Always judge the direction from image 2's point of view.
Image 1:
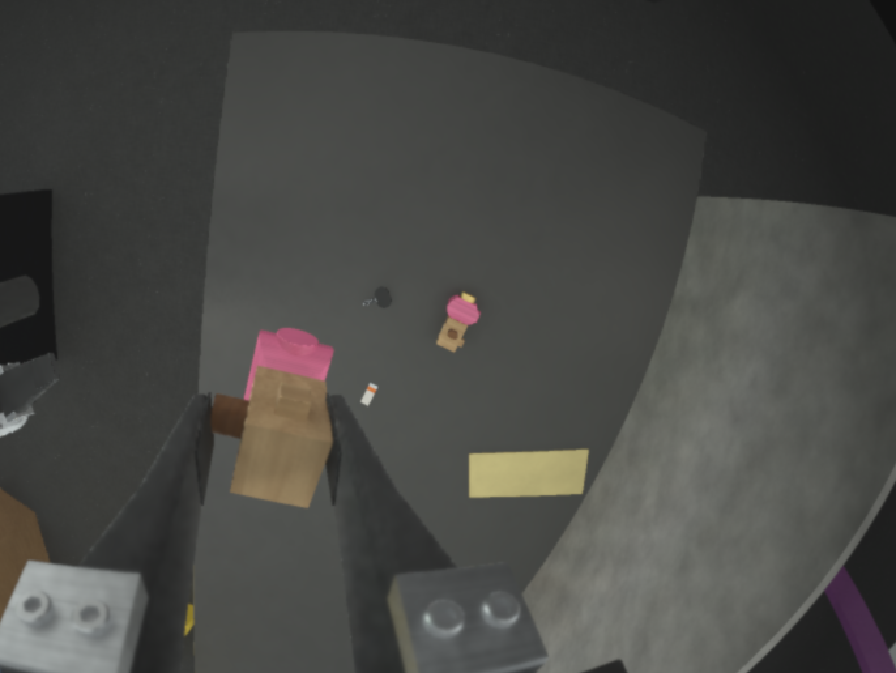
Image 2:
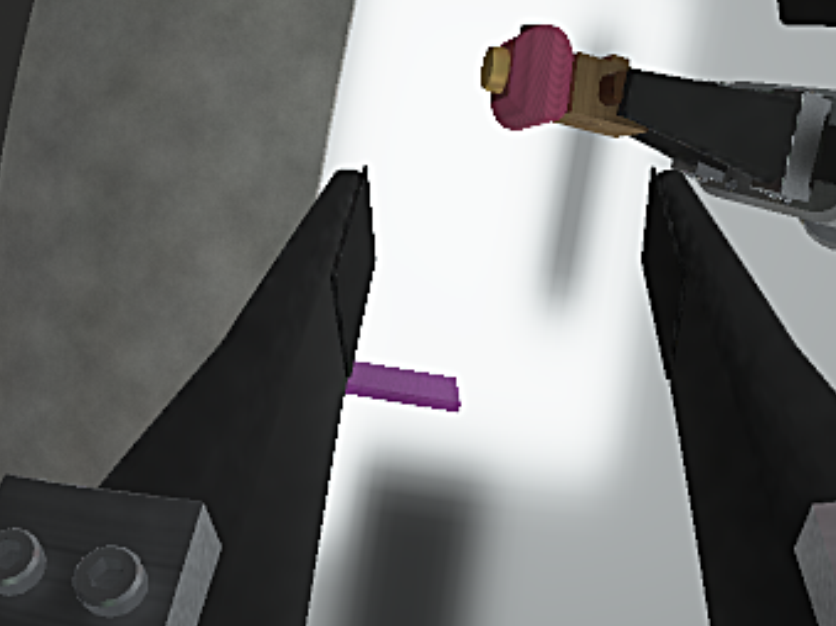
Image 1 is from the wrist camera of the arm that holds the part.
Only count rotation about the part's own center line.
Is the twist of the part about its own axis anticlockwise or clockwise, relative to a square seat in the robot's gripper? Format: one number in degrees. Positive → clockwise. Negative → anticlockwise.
-12.5

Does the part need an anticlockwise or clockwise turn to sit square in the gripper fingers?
clockwise

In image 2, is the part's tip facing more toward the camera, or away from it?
toward
